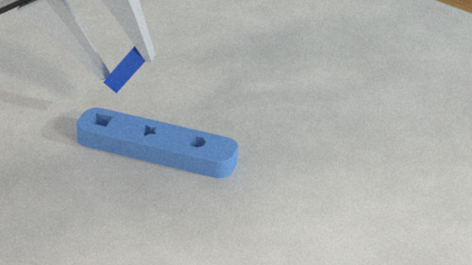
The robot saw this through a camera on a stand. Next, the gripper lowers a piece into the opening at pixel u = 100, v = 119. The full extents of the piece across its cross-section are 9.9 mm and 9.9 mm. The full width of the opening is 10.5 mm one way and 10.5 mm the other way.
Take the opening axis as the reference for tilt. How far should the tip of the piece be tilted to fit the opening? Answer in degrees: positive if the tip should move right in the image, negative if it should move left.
+32°
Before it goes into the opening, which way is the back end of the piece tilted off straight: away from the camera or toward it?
The back end is tilted 13° toward the camera.
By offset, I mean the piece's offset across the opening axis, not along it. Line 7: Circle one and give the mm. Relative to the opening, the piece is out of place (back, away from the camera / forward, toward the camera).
Back, away from the camera, 16.4 mm
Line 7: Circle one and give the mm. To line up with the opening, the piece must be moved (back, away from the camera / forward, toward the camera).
Forward, toward the camera, 16.4 mm
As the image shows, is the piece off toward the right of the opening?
Yes
